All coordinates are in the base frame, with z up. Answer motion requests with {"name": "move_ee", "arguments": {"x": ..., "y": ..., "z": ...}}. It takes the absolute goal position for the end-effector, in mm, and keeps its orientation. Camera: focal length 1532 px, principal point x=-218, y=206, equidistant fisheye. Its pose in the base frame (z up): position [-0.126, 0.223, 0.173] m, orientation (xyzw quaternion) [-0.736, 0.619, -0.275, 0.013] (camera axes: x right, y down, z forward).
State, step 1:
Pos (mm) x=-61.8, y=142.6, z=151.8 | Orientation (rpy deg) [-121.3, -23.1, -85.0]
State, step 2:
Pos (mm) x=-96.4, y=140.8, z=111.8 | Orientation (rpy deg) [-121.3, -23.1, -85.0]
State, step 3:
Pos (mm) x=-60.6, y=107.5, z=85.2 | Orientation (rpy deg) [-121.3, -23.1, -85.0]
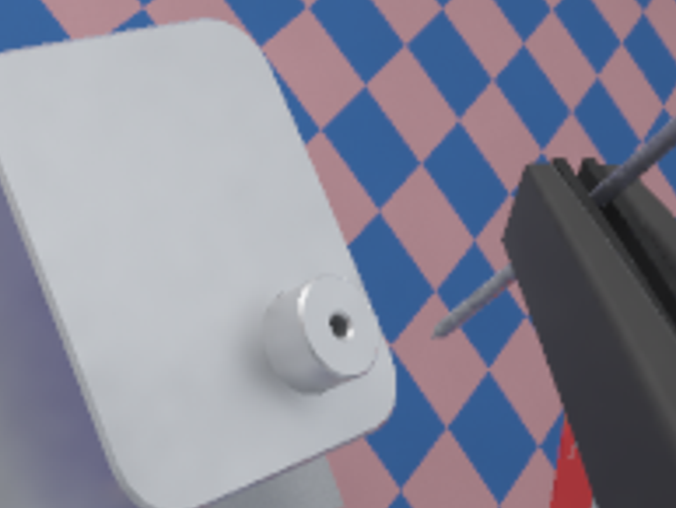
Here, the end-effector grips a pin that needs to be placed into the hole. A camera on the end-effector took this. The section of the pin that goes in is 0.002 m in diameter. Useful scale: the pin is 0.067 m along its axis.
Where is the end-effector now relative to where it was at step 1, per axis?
x=1.2, y=-35.1, z=-66.6

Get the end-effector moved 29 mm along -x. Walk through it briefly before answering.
Now at x=-60.6, y=107.5, z=85.2
Move by x=-29.0, y=0.0, z=0.0
x: -60.6 - 29.0 = -89.6
y: 107.5 + 0.0 = 107.5
z: 85.2 + 0.0 = 85.2
So: {"name": "move_ee", "arguments": {"x": -89.6, "y": 107.5, "z": 85.2}}

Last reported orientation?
[-121.3, -23.1, -85.0]
